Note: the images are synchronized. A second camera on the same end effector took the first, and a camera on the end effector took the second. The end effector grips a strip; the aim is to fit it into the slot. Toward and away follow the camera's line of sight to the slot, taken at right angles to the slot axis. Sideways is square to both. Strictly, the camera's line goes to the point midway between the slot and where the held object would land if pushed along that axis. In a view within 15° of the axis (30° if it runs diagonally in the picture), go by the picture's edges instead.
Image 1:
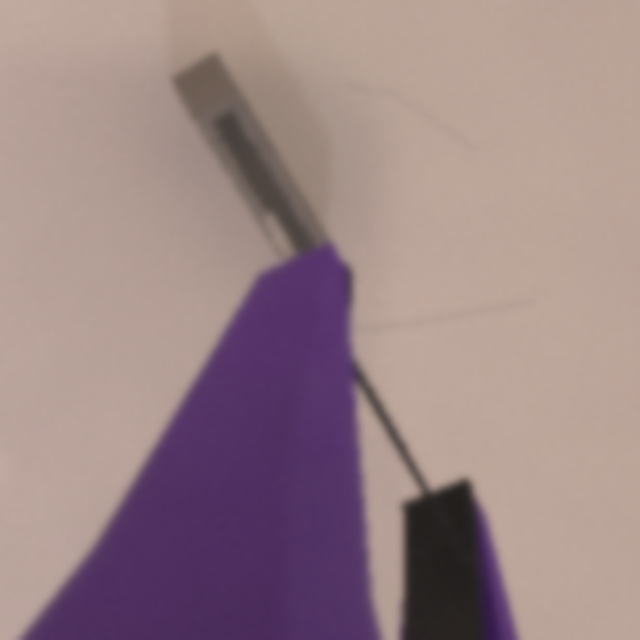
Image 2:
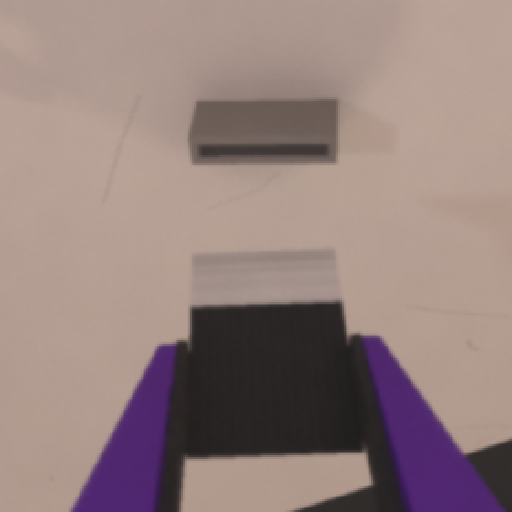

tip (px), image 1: (323, 311)
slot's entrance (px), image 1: (276, 203)
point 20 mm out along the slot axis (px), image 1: (327, 292)
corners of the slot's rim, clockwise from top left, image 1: (213, 123), (233, 110), (335, 278), (317, 289)
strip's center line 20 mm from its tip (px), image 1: (378, 408)
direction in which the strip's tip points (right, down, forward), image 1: [-0.25, -0.47, 0.85]
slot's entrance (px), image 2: (263, 151)
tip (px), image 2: (263, 253)
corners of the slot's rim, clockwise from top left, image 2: (198, 146), (328, 145), (328, 157), (199, 158)
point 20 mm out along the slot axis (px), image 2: (254, 233)
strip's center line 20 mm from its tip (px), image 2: (269, 365)
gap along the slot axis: 25.3 mm
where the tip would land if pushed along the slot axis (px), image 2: (273, 146)
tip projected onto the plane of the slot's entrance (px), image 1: (259, 195)

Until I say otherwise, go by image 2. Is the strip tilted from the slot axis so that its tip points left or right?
left

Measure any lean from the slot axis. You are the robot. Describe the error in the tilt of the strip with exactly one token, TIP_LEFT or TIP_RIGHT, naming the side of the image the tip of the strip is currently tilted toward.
TIP_LEFT

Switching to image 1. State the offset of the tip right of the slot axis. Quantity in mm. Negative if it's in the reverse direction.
-1.1

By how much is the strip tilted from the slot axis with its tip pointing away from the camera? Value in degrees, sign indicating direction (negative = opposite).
6

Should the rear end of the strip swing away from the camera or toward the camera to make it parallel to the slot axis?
away
